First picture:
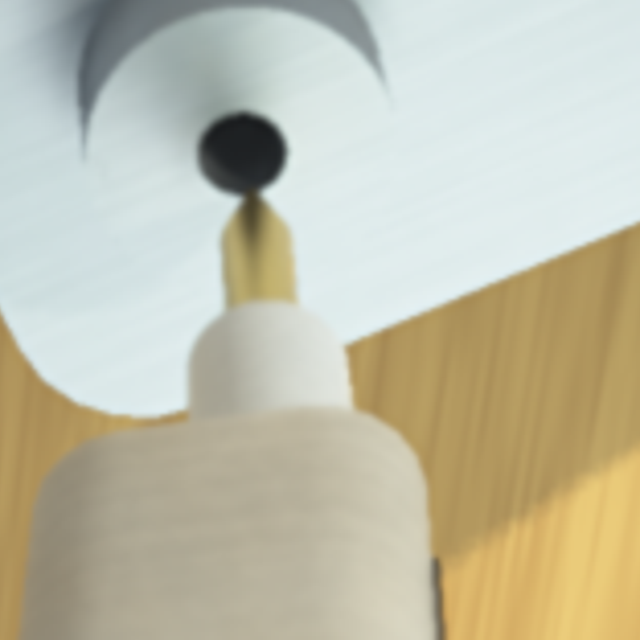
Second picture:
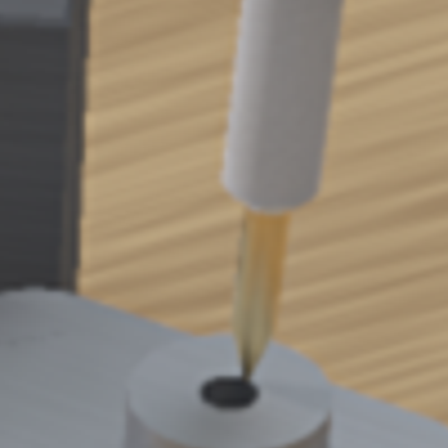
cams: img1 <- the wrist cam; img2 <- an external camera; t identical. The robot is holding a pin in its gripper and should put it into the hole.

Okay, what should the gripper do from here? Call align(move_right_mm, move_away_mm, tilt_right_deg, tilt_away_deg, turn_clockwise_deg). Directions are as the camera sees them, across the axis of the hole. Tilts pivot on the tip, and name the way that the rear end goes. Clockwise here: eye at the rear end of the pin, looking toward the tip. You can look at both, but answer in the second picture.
align(-1.4, -1.9, -3, 0, 0)
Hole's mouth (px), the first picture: (242, 154)
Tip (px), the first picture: (252, 192)
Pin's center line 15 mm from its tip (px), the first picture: (262, 317)
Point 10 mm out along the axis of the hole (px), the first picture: (255, 228)
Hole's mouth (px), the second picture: (229, 393)
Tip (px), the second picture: (247, 379)
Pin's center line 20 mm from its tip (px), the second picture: (270, 190)
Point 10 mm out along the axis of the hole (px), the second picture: (234, 298)
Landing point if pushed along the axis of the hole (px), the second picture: (246, 381)
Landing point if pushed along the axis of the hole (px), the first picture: (252, 191)

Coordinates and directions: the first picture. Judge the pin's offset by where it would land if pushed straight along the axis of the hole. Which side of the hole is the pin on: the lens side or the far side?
the far side

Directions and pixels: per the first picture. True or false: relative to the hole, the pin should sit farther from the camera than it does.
False
